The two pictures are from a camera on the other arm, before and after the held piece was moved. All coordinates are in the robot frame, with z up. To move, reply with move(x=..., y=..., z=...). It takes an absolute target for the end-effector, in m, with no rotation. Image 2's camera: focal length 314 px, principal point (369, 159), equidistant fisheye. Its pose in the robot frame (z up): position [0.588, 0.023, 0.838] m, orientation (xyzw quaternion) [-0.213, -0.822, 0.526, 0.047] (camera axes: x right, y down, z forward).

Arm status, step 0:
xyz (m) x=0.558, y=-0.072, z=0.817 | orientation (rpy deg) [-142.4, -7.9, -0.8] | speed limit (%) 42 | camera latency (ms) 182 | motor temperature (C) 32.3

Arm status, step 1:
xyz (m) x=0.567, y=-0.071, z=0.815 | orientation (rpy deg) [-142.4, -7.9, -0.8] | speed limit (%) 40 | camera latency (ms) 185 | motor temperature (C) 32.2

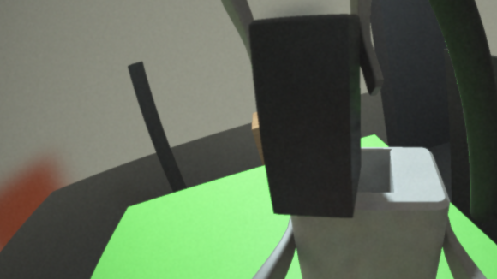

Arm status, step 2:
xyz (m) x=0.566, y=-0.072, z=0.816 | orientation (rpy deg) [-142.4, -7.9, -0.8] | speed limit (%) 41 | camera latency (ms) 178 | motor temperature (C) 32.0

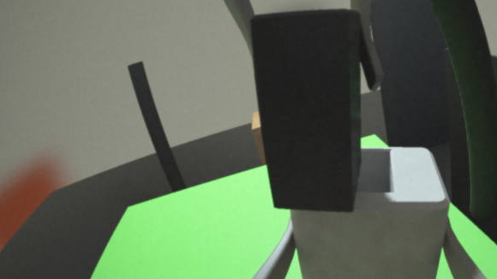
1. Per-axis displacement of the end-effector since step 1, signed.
x=-0.001, y=-0.001, z=0.001
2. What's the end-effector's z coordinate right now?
0.816 m
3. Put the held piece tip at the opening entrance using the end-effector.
move(x=0.548, y=-0.082, z=0.812)
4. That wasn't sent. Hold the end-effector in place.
move(x=0.566, y=-0.072, z=0.816)
